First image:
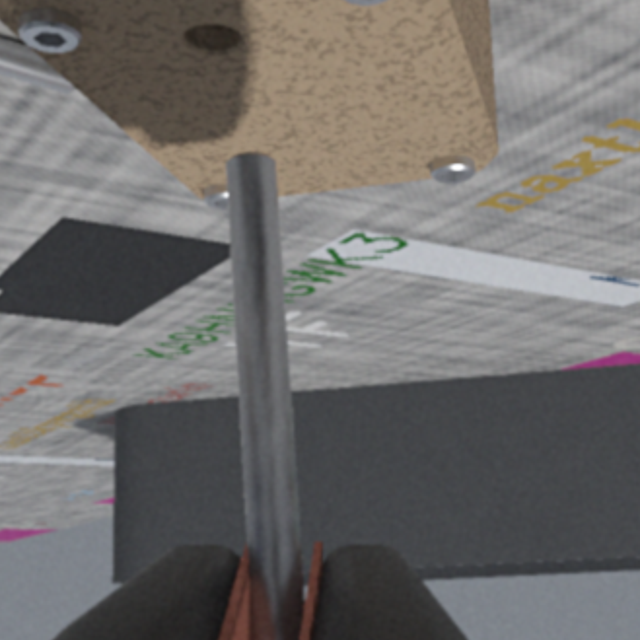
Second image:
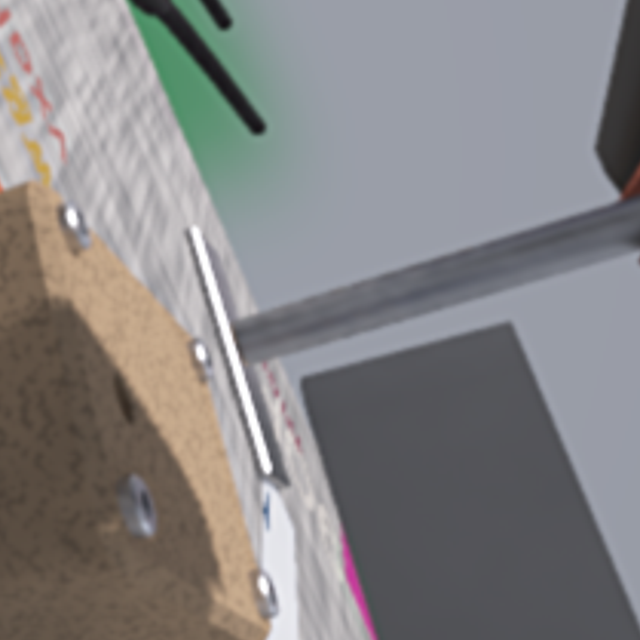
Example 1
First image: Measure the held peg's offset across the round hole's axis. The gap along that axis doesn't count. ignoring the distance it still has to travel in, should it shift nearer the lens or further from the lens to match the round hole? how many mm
nearer the lens, 0.6 mm
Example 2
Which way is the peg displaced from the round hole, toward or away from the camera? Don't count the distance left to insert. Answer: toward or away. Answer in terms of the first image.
away
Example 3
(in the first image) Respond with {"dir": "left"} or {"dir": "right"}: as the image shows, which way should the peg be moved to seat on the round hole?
{"dir": "left"}
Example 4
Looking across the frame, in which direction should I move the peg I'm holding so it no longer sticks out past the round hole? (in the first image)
To the left.
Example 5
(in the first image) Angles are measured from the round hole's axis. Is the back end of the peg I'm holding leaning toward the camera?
No.
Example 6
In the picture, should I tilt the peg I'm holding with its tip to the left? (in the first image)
No
